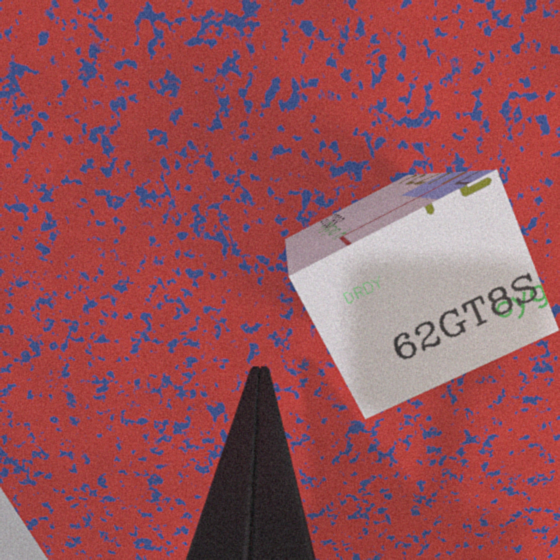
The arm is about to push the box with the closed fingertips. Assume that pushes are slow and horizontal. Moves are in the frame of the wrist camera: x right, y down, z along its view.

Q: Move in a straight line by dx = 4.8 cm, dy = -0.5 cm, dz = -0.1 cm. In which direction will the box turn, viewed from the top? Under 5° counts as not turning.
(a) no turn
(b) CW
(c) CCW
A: c

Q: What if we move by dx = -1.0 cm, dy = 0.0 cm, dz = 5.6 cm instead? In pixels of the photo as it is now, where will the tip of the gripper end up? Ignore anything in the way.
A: [246, 343]

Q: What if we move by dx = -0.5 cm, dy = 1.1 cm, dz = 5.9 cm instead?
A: [256, 365]
